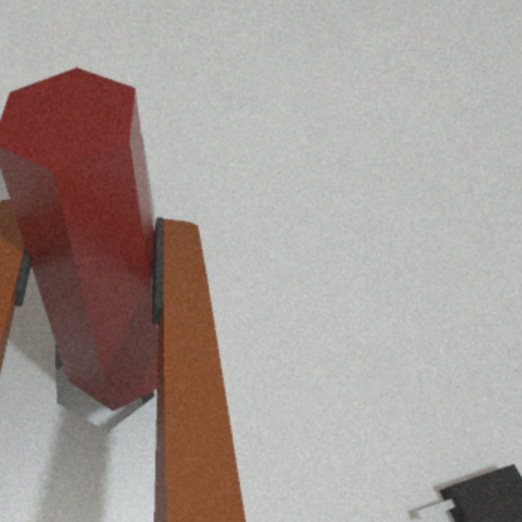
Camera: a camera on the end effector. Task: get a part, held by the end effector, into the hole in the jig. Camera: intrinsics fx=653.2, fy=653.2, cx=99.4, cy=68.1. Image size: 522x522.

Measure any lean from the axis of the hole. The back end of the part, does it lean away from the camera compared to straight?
Yes

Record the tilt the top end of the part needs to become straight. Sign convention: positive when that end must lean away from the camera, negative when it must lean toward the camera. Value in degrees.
-8.5°

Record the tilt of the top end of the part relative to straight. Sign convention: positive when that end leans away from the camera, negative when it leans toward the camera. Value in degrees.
8.5°

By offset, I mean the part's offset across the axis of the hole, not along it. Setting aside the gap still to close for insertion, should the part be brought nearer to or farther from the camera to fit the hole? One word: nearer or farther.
nearer

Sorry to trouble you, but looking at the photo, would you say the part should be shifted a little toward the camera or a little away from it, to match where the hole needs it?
toward

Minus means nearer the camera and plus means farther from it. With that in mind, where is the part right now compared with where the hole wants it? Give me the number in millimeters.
+1.2 mm

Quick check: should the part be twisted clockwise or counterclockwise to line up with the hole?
counterclockwise

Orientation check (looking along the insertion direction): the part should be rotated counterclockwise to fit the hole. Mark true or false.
True

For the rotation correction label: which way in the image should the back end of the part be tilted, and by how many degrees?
Right, 13.5°

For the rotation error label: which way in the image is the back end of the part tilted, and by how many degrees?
Left, 13.5°

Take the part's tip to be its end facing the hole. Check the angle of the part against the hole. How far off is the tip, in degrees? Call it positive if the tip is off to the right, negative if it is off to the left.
+13.5°

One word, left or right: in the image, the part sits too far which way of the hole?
right

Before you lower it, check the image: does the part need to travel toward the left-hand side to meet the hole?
Yes

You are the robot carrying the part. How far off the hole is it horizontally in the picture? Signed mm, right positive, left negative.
+2.4 mm
